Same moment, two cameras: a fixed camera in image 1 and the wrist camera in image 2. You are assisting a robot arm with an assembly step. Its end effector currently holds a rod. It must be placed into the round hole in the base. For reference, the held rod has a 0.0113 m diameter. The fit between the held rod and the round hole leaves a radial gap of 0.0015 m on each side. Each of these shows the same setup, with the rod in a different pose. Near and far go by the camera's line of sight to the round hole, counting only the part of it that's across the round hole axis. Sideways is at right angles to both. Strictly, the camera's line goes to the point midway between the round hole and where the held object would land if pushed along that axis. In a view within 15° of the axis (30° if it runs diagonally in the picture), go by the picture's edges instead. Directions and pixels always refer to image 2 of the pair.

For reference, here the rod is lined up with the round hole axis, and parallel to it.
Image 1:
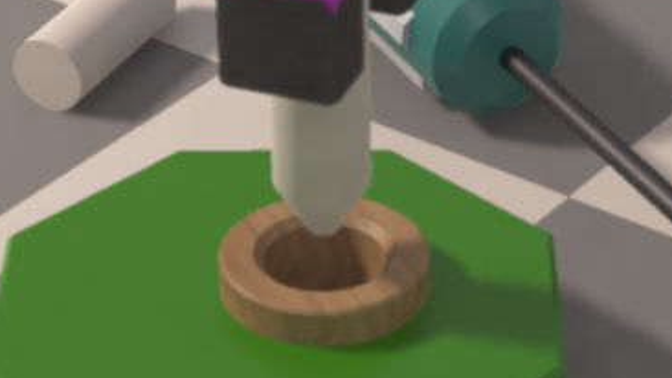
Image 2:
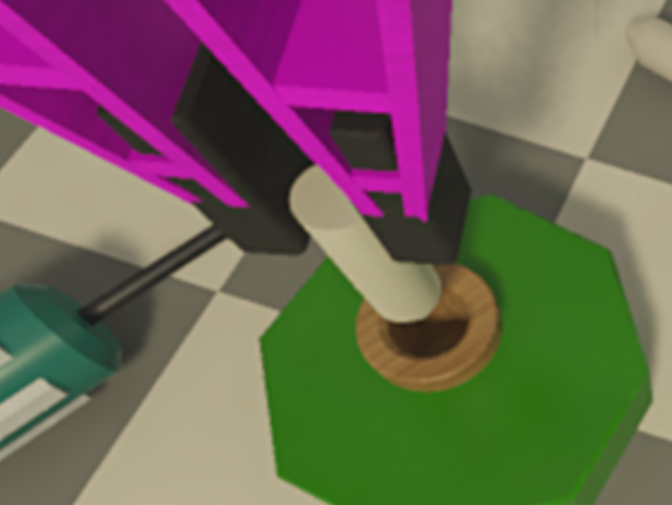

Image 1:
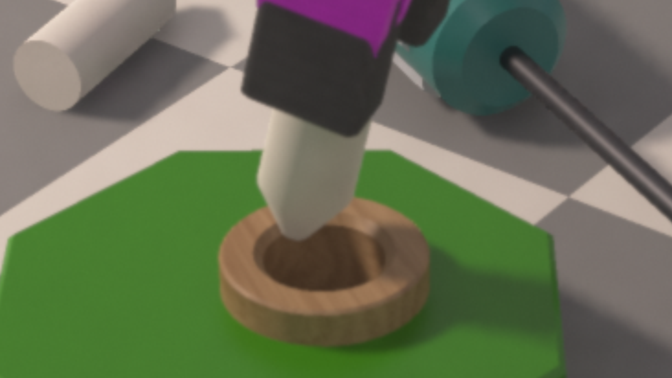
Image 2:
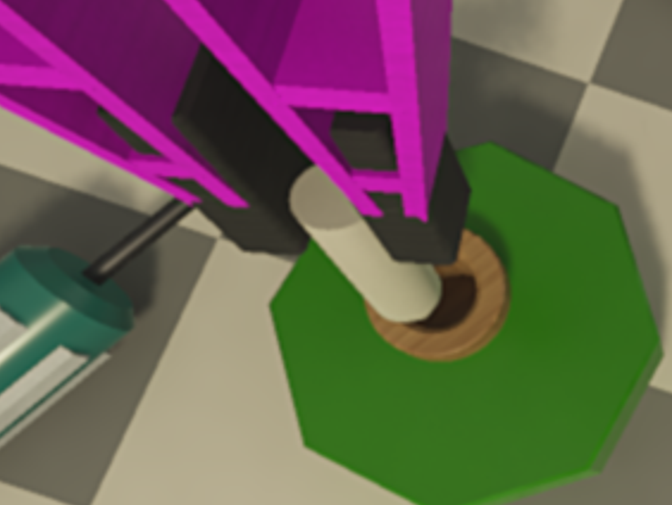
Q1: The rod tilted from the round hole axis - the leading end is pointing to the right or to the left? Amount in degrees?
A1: left, 1°
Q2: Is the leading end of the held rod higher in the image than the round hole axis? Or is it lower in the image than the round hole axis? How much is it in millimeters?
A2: lower, 4.2 mm
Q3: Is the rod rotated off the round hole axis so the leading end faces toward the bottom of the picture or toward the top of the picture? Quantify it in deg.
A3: down, 13°

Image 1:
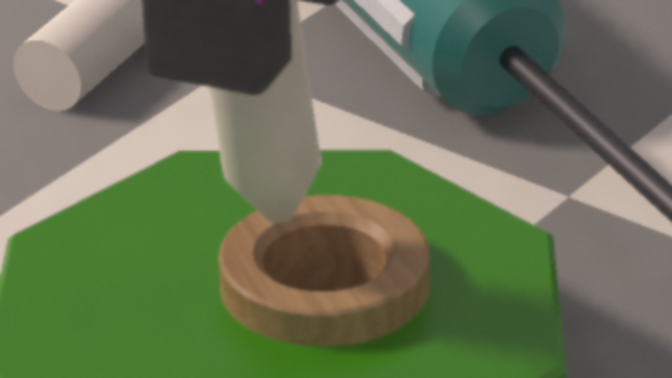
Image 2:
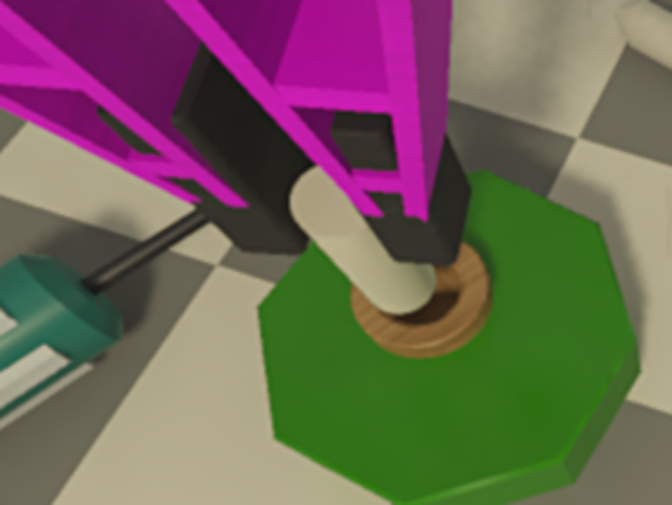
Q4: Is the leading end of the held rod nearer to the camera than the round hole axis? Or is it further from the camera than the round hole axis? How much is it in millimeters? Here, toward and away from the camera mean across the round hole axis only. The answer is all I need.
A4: nearer, 4.6 mm
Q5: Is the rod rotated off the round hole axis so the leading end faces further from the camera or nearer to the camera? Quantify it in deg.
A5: further, 6°

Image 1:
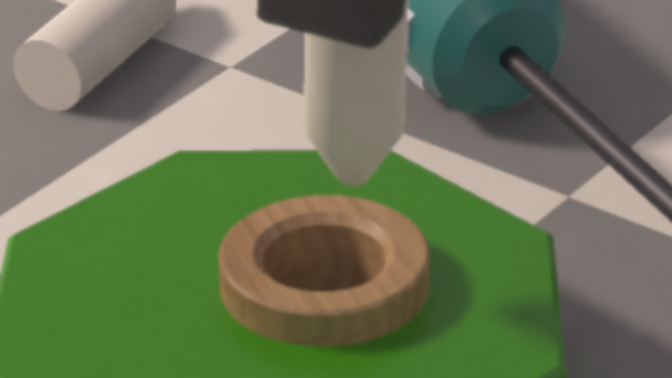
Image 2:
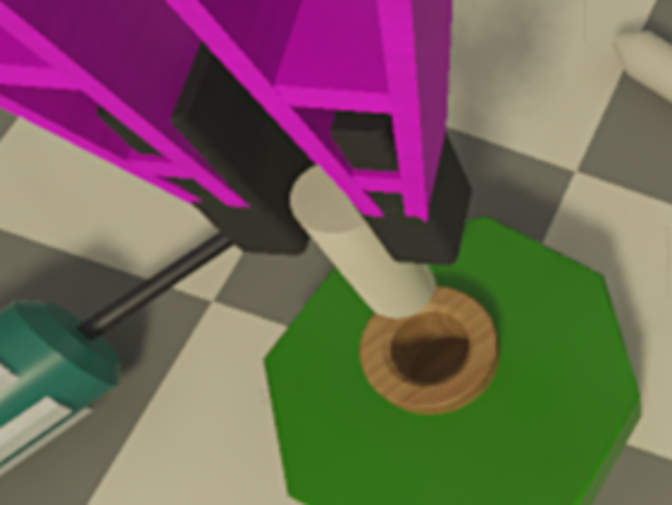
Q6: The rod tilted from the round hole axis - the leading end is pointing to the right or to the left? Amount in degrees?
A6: 0°
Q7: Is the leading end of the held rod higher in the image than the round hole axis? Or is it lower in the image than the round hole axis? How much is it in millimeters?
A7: higher, 3.6 mm
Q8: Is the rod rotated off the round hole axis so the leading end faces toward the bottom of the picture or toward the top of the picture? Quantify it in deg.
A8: down, 2°

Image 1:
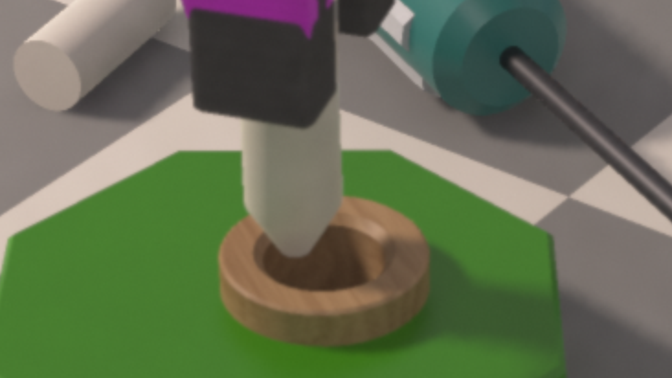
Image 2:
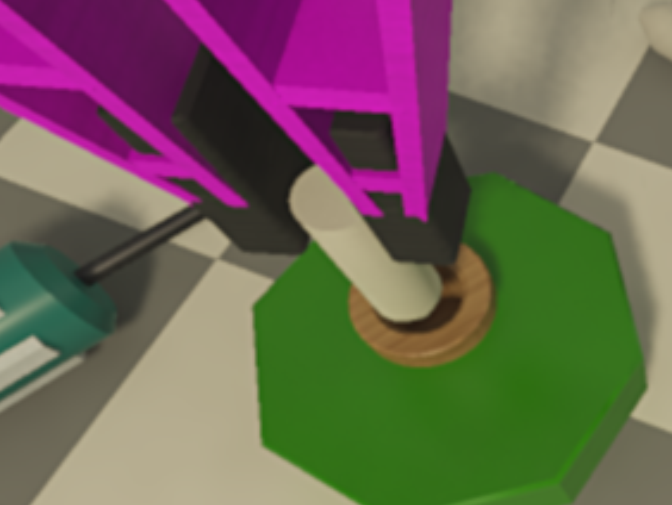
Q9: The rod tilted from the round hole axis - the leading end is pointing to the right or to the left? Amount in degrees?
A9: 0°
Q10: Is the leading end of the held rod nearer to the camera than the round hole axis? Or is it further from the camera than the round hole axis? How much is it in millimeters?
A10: nearer, 3.0 mm
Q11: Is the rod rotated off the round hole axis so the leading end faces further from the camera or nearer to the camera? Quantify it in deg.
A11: 0°

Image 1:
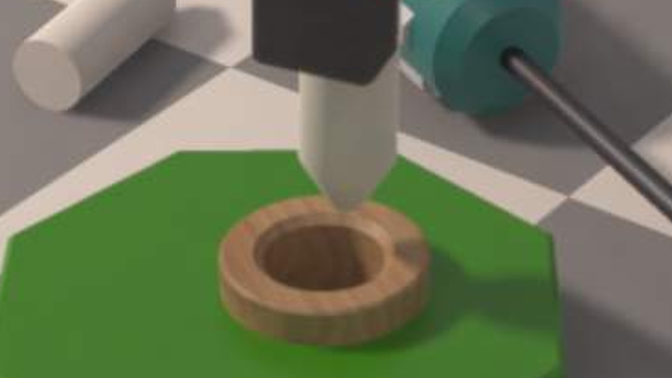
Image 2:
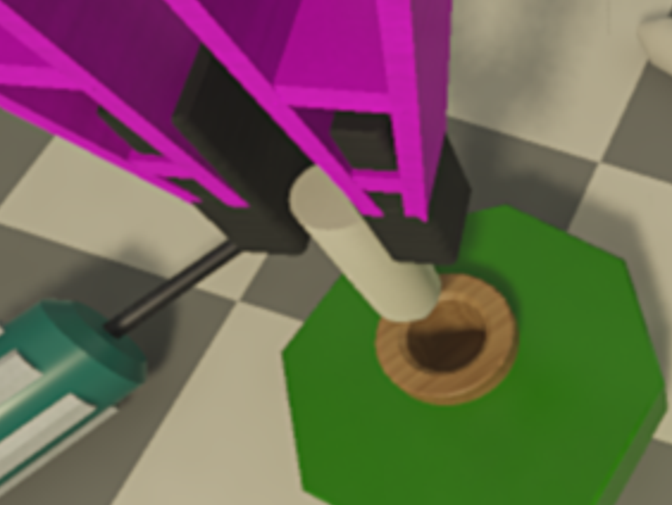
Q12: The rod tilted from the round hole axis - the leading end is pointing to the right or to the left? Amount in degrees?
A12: left, 2°
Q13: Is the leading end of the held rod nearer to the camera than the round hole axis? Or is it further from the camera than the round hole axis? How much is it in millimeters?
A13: further, 3.3 mm
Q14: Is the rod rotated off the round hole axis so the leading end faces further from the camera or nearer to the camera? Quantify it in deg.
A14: nearer, 1°
